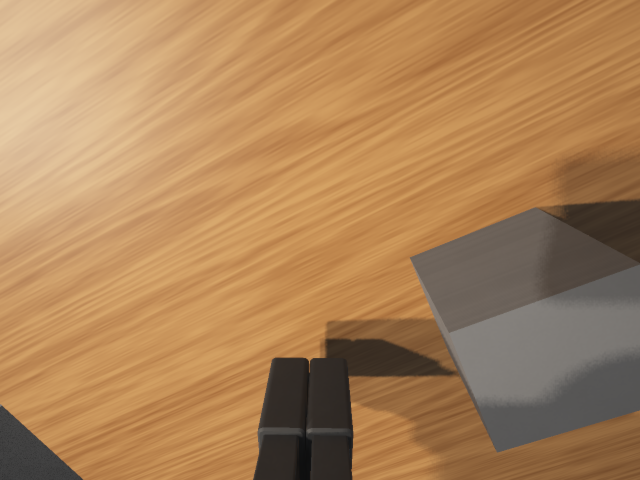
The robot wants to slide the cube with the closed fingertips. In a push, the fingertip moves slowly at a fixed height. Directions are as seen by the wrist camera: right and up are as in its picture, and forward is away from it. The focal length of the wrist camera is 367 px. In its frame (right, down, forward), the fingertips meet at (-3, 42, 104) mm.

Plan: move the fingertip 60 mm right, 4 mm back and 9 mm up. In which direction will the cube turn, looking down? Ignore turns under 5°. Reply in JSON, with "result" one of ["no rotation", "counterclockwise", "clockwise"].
{"result": "counterclockwise"}

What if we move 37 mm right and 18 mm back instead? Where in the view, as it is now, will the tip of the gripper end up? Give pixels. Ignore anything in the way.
(465, 417)

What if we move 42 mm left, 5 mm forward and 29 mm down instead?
(167, 477)
